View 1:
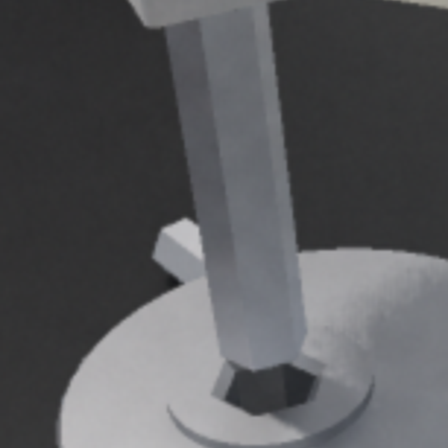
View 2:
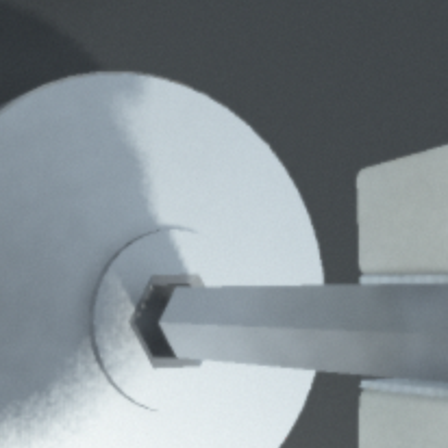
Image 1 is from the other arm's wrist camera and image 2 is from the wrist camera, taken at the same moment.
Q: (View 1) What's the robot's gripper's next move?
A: It's lined up and straight, so guide it straight in.
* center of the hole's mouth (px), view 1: [268, 379]
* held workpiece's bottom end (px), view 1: [264, 348]
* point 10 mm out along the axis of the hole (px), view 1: [257, 302]
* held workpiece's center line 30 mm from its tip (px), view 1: [226, 84]
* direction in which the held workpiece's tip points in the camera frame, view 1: [0.11, 0.72, 0.69]
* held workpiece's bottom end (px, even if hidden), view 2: [191, 321]
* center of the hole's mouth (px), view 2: [176, 321]
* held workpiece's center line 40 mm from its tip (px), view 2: [396, 329]
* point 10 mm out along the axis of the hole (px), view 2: [216, 320]
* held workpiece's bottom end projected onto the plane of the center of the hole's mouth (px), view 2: [176, 321]
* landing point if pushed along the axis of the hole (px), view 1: [268, 379]
